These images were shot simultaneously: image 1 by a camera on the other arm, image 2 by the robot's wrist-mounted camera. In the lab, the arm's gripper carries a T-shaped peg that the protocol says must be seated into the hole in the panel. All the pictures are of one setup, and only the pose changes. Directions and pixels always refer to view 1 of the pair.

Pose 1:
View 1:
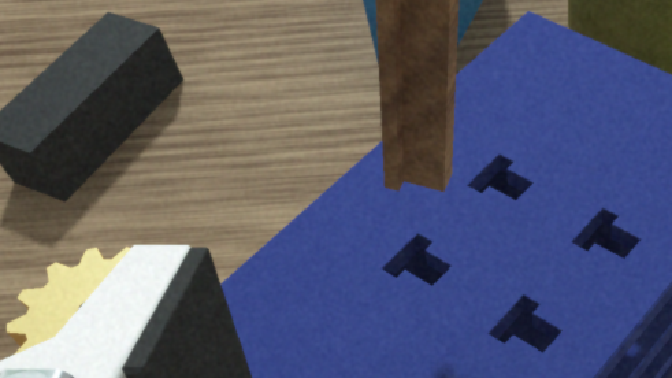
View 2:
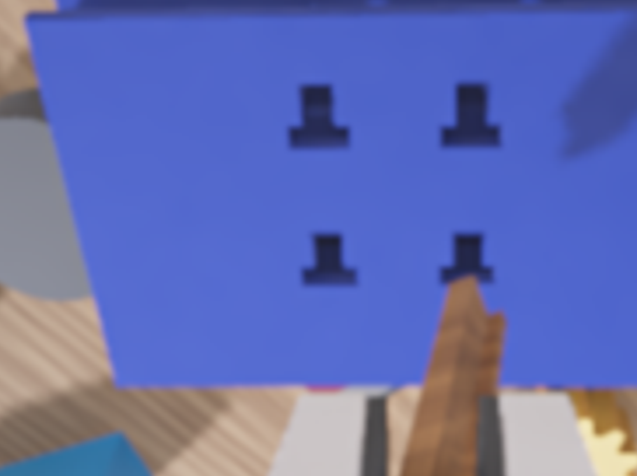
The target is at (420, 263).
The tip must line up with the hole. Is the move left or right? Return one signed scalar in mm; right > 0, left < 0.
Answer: -3
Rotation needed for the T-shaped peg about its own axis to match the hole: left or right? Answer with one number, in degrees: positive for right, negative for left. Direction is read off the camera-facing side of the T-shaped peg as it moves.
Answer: -22
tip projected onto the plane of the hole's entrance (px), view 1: (442, 275)

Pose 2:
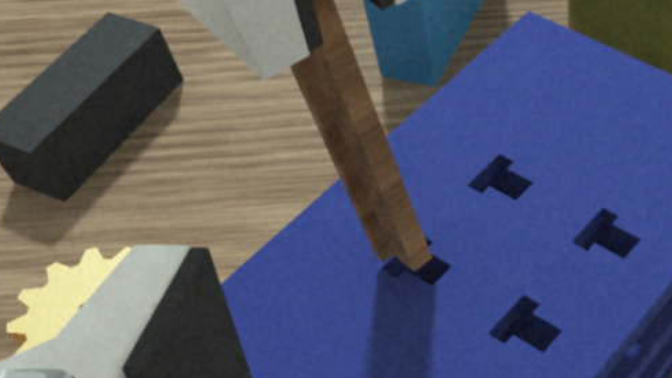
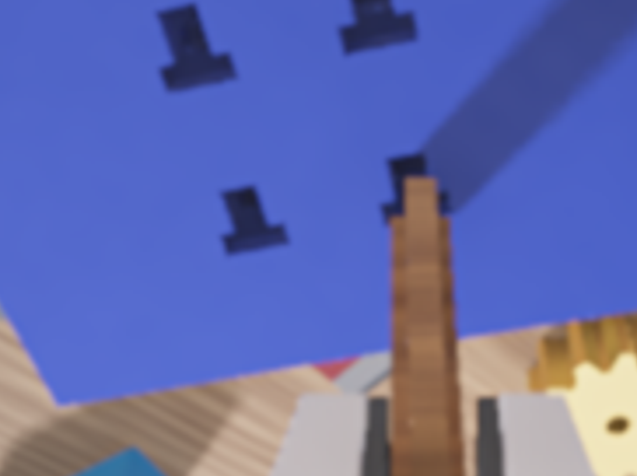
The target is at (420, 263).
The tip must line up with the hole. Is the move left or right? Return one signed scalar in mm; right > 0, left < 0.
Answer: 1
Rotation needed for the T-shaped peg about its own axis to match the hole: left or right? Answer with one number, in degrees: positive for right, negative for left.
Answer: 11
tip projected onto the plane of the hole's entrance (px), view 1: (411, 263)

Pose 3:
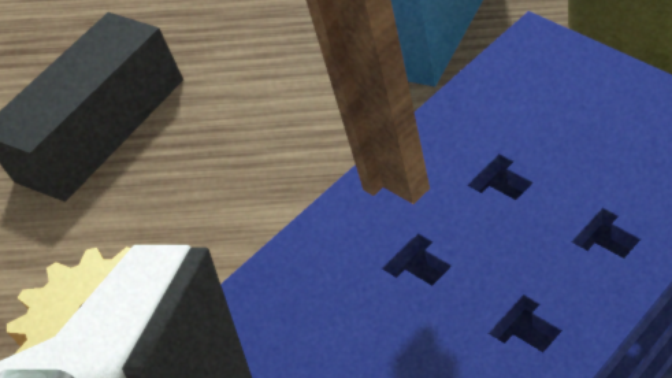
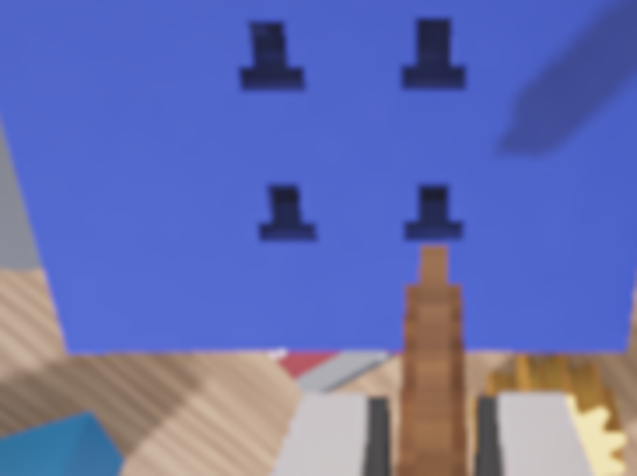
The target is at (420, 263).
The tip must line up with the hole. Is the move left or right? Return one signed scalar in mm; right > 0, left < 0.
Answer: 0
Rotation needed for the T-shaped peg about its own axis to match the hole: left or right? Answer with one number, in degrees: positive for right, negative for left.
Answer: 0
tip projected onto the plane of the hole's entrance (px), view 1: (420, 263)

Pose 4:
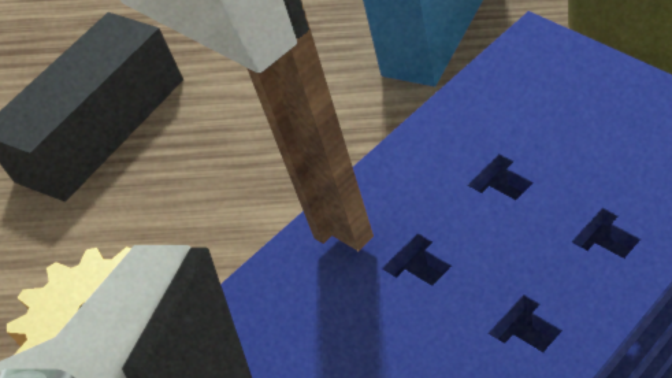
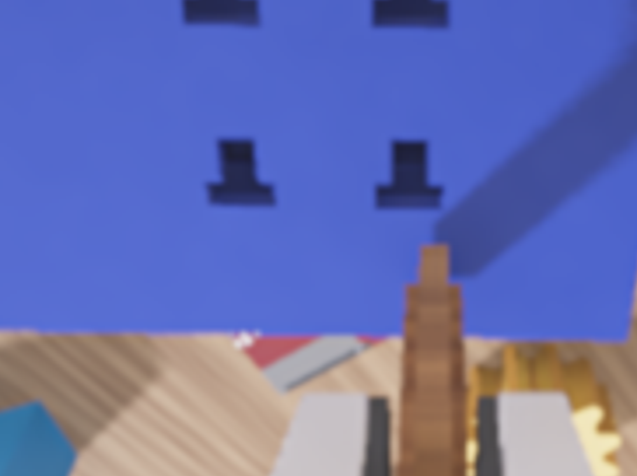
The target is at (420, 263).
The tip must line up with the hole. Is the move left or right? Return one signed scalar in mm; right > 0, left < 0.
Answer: 10
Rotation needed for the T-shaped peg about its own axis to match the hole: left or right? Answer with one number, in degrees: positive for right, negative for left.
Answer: -1
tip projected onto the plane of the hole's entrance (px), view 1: (351, 243)

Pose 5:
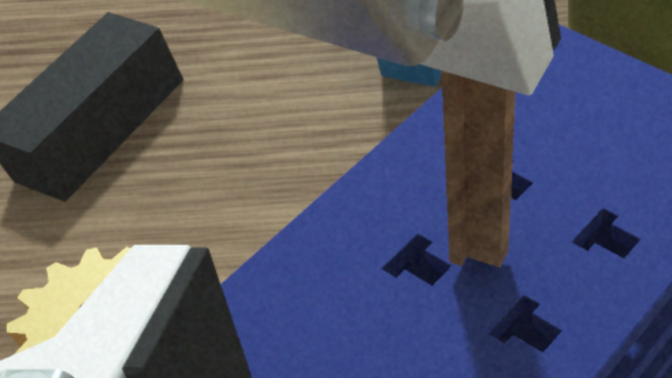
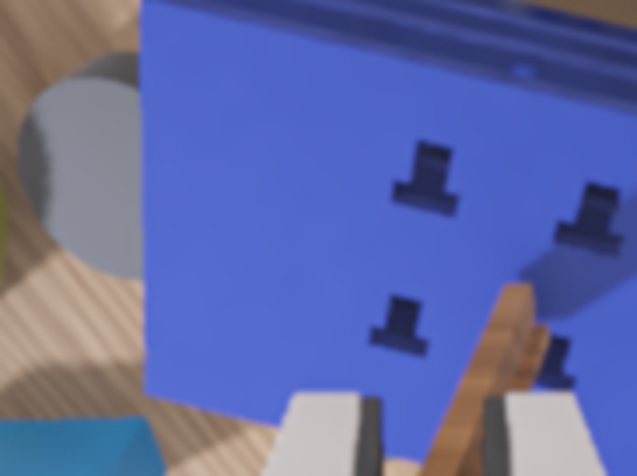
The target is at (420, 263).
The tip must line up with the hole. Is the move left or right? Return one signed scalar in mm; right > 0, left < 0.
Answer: -10
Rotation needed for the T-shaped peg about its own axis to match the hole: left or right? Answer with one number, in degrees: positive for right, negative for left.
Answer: -17
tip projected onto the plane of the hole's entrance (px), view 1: (482, 260)
